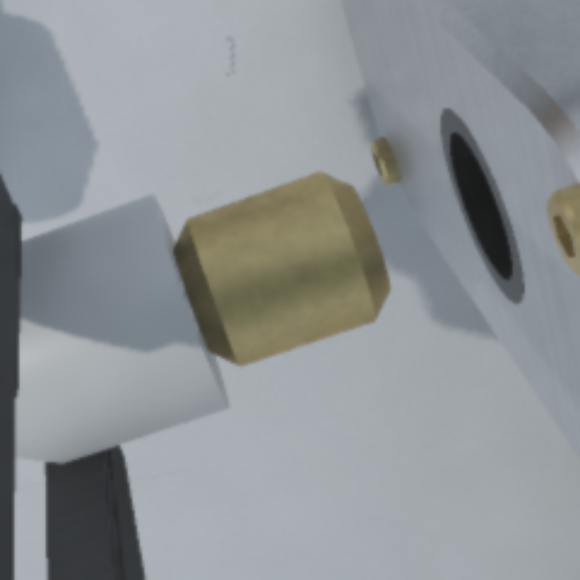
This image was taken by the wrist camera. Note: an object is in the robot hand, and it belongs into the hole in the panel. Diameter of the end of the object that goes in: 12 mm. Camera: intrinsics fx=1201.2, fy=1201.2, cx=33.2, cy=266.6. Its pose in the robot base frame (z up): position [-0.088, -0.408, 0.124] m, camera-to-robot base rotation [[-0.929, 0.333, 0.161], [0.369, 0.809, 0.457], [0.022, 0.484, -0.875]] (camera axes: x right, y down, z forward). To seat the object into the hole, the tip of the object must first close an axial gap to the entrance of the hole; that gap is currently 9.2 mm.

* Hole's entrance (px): (480, 206)
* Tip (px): (370, 238)
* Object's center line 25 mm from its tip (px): (57, 346)
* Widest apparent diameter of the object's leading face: 112 px
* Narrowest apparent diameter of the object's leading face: 12 px
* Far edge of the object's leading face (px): (364, 240)
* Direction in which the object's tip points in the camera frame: [0.93, -0.33, -0.16]
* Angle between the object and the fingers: 90.0 degrees
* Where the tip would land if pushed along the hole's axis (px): (492, 196)
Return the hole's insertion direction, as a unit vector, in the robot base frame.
[-1.00, 0.00, 0.00]
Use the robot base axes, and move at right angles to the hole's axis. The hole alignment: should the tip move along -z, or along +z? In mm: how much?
-z, 4 mm
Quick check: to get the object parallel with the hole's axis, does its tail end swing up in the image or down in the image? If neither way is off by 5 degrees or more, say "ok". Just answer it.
ok
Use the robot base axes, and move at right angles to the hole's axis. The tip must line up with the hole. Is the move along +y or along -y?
+y
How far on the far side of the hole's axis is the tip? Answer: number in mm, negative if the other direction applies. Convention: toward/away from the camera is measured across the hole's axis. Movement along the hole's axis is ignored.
-5
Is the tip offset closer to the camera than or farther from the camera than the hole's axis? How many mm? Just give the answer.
Closer, 5 mm
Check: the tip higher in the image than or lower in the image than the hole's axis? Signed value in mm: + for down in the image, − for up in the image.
0
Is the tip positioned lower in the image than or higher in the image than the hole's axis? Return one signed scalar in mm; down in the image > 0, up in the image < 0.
0
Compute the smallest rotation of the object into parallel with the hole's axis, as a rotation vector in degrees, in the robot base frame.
[0, 0, 0]
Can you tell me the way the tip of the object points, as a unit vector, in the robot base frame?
[-1.00, 0.00, 0.00]
